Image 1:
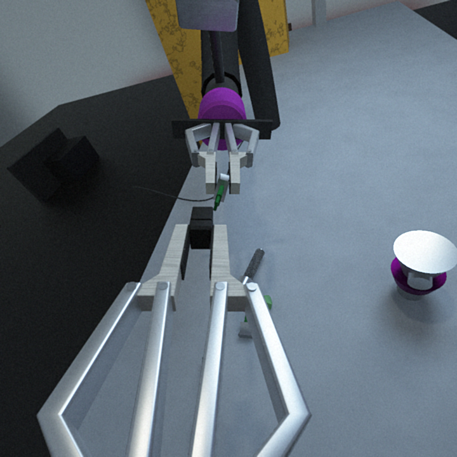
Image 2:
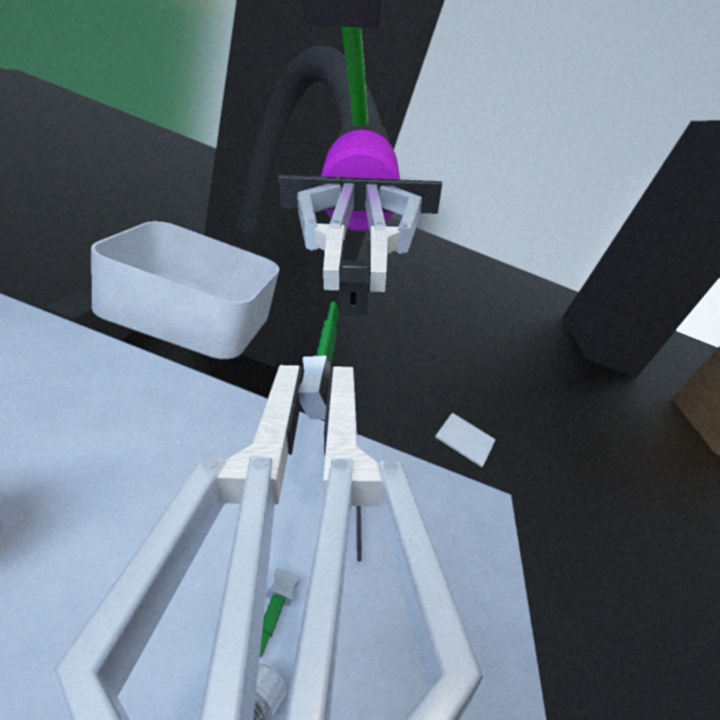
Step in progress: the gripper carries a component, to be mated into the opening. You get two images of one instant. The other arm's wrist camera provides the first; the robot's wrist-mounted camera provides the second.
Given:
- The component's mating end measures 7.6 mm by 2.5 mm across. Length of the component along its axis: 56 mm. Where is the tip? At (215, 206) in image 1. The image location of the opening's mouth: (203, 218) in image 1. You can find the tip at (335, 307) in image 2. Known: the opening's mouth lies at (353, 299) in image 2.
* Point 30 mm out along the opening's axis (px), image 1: (205, 196)
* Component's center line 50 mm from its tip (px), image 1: (222, 186)
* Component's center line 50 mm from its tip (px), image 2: (316, 394)
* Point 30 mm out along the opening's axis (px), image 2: (351, 335)
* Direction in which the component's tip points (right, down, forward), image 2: [0.11, -0.78, 0.62]
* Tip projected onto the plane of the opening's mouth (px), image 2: (336, 294)
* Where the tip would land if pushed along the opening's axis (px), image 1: (215, 215)

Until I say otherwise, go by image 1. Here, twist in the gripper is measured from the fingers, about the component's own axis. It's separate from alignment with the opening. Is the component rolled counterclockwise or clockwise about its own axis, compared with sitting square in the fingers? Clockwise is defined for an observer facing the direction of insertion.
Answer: Counterclockwise

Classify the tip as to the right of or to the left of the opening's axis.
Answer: Right

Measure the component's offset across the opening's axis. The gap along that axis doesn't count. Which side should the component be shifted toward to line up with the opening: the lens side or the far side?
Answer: the far side

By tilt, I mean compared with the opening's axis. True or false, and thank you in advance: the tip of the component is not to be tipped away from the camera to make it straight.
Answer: False

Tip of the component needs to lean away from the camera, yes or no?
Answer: Yes

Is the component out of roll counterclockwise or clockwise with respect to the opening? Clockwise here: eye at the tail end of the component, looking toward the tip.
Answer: Counterclockwise

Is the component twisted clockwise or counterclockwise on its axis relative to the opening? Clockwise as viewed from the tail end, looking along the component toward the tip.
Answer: Counterclockwise

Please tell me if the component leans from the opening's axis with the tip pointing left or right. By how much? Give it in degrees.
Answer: Left, 6°

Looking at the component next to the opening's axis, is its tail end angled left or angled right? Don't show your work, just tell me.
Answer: Right
